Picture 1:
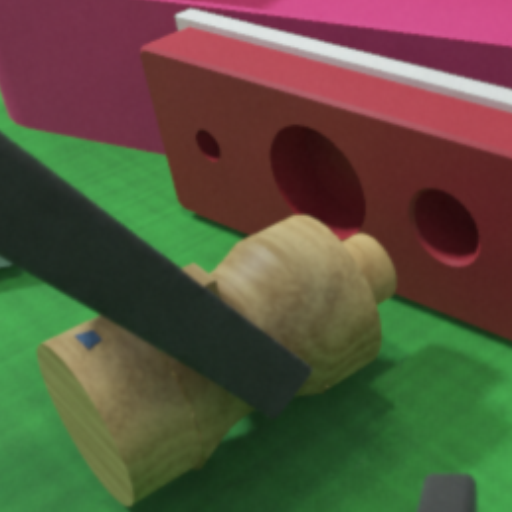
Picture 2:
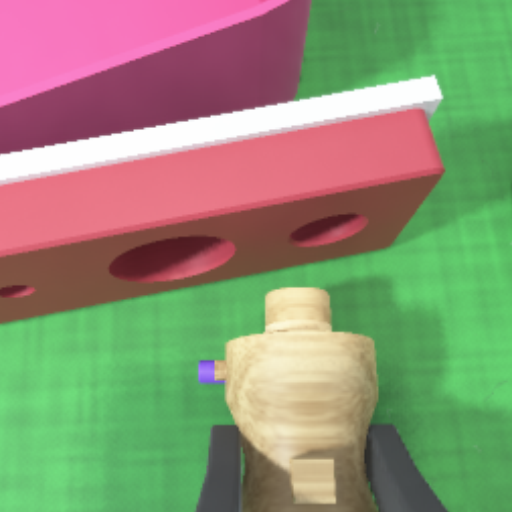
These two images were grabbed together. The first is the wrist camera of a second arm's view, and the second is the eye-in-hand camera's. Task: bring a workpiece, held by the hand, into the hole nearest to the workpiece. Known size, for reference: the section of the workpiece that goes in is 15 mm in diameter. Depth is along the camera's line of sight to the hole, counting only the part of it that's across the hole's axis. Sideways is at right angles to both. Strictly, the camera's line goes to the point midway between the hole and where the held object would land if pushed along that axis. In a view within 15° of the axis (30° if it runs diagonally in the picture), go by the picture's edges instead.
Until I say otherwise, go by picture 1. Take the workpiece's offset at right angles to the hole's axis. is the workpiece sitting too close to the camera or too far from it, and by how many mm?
too far from the camera, 11 mm
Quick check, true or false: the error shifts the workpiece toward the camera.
False
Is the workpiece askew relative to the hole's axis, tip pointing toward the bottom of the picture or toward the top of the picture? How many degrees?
down, 8 degrees
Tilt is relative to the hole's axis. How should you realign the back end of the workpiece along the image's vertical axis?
Tilt it down
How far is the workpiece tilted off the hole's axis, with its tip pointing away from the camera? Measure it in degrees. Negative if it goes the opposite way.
-7
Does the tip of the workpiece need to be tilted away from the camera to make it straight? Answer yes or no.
yes
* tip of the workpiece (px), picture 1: (374, 265)
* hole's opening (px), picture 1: (443, 227)
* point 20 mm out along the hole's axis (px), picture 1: (382, 276)
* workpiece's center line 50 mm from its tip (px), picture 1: (154, 387)
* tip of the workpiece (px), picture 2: (296, 295)
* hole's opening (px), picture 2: (327, 231)
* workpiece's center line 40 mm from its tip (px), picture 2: (304, 477)
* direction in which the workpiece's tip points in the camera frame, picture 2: [0.00, -0.95, 0.30]
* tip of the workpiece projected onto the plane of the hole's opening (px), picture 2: (285, 247)
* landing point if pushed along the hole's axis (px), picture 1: (410, 237)
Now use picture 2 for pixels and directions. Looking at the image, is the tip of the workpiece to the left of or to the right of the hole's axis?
left
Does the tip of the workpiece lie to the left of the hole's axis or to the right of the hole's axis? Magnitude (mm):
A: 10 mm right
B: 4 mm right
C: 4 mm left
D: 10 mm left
D
